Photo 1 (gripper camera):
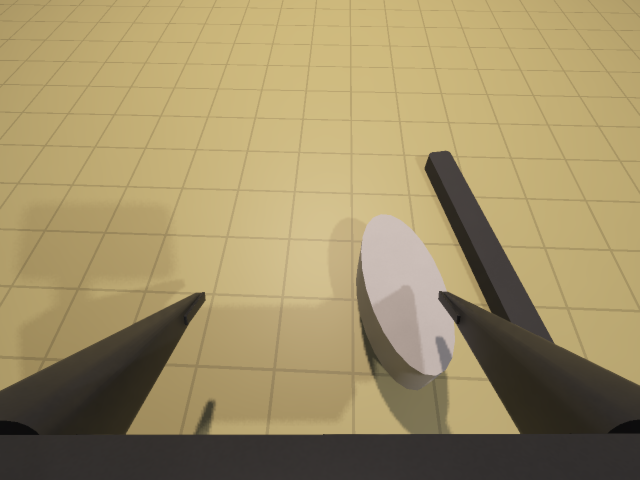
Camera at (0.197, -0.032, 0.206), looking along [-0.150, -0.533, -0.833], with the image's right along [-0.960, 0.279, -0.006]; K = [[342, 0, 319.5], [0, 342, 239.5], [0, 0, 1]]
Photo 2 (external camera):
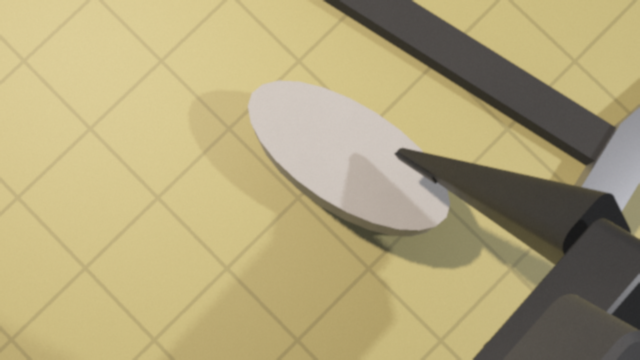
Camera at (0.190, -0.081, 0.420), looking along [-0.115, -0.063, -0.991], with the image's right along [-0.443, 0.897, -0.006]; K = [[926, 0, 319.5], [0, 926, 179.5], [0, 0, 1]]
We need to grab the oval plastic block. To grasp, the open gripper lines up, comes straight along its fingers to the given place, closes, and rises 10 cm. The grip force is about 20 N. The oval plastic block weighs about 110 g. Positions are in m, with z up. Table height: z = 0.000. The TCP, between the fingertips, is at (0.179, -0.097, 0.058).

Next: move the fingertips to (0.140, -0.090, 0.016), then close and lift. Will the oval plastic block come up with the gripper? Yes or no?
Yes
